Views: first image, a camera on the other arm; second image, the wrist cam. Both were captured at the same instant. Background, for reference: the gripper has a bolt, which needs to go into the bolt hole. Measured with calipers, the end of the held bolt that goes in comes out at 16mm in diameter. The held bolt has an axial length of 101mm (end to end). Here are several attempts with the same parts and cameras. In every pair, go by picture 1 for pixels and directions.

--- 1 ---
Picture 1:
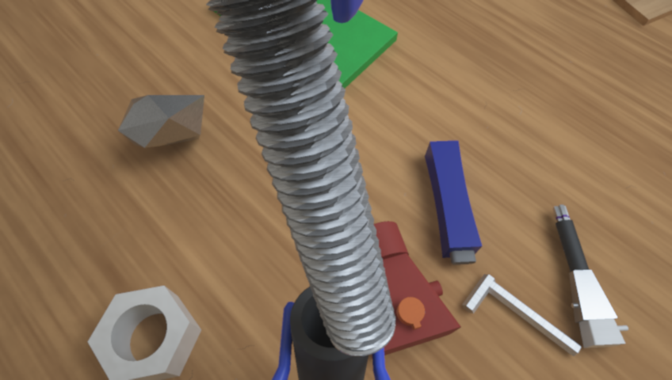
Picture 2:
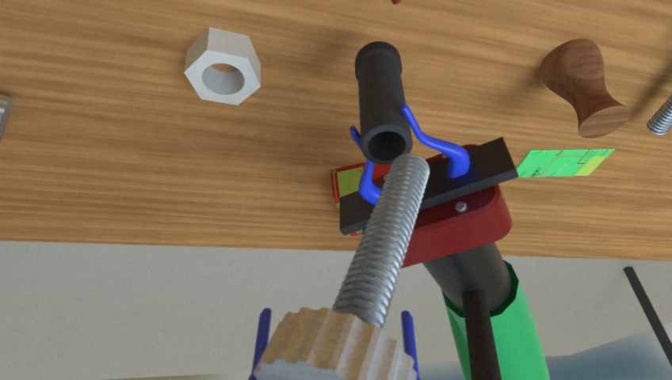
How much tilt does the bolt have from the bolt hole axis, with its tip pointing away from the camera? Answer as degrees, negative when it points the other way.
-12

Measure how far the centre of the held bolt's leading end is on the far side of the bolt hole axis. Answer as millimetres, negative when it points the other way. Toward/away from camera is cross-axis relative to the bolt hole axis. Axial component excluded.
-6.8

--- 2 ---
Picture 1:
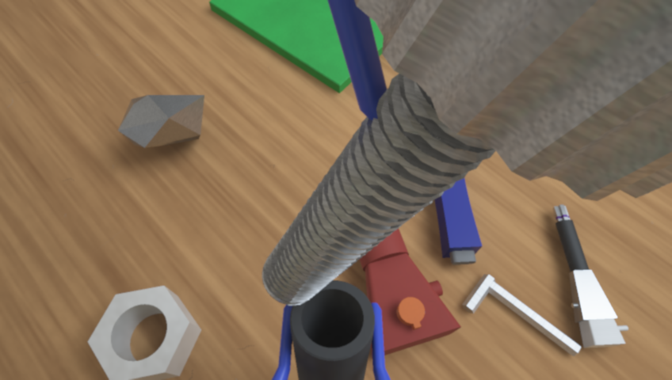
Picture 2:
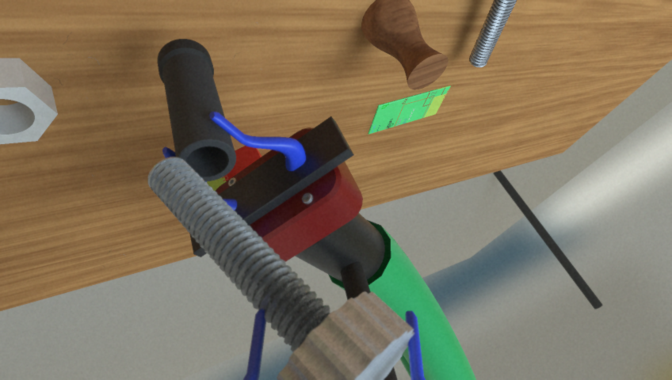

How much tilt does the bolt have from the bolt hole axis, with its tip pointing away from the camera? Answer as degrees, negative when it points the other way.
14

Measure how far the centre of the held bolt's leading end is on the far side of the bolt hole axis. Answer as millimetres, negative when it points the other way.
10.6

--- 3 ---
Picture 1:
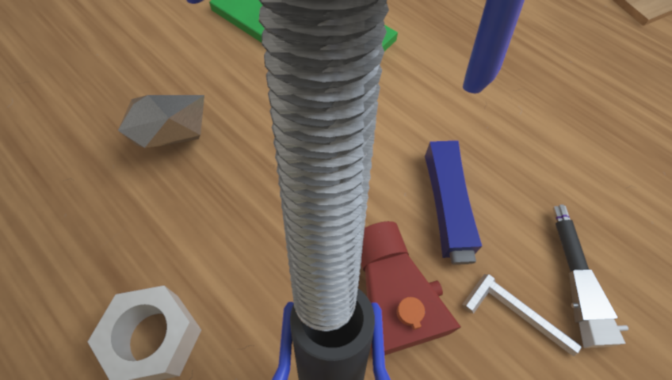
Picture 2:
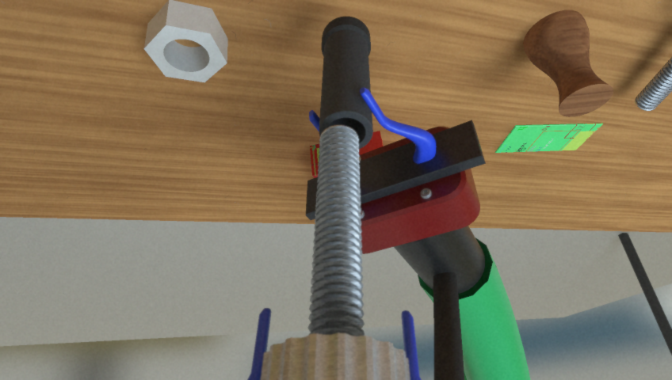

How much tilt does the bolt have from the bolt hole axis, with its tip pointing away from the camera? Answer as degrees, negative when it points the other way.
0

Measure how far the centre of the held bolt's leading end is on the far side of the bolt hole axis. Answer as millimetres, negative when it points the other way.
1.9
